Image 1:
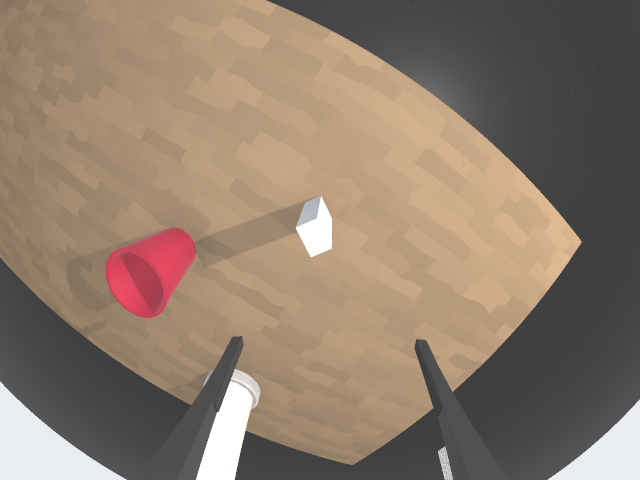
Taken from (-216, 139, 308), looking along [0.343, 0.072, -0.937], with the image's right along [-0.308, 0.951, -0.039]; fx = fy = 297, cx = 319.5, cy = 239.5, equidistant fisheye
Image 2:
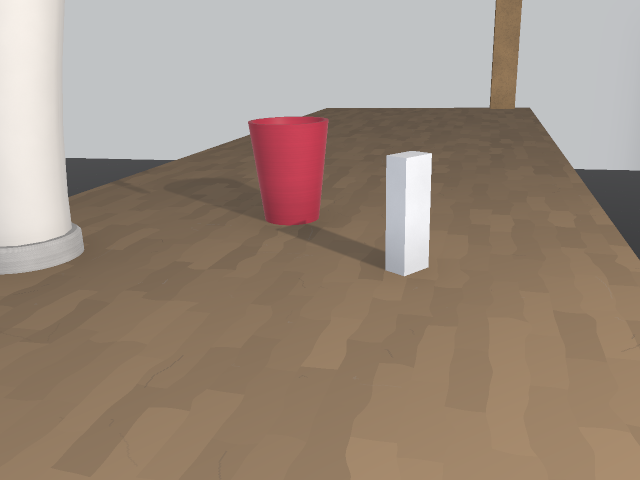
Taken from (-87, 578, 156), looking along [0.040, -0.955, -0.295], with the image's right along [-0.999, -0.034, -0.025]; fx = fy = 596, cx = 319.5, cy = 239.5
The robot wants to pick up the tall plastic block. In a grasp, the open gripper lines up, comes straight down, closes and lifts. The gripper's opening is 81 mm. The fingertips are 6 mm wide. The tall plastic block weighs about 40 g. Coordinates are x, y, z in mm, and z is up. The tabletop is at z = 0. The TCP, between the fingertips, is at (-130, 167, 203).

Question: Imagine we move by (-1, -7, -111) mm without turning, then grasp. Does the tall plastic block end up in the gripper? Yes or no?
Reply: No

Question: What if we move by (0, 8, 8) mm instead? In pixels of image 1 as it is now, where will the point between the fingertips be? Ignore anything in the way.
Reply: (346, 361)

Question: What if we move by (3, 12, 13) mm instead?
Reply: (351, 374)

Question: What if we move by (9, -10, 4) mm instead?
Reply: (301, 358)

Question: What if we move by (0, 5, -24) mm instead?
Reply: (338, 318)
